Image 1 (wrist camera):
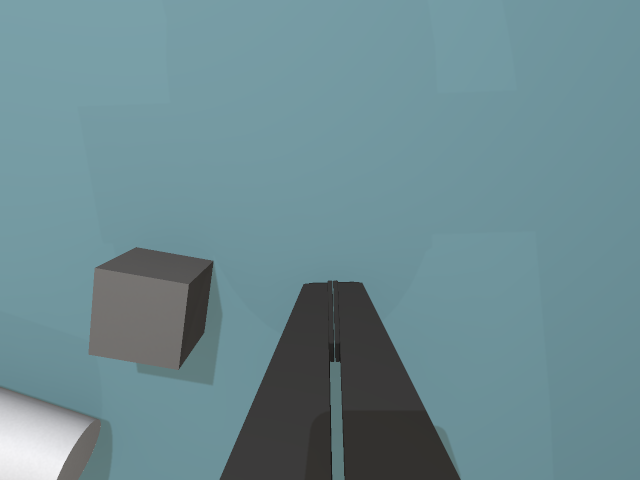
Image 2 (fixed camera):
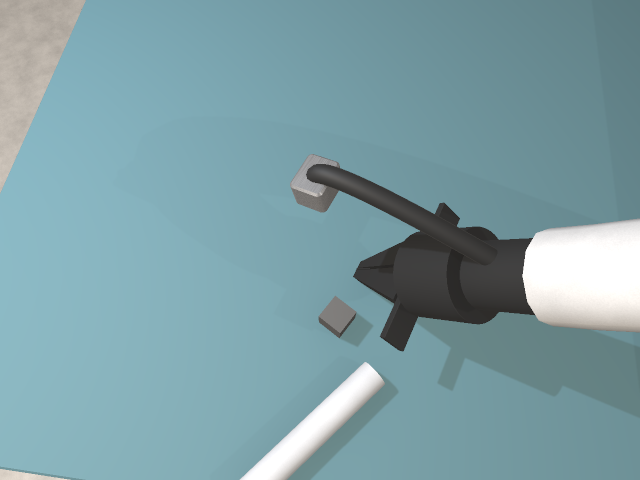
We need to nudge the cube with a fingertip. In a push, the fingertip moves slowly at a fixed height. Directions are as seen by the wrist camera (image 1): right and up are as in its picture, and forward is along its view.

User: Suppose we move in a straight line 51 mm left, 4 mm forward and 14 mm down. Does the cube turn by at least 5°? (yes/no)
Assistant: yes

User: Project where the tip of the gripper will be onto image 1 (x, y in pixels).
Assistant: (169, 335)

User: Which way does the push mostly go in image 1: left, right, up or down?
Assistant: left

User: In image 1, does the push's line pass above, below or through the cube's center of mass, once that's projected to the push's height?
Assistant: Below it
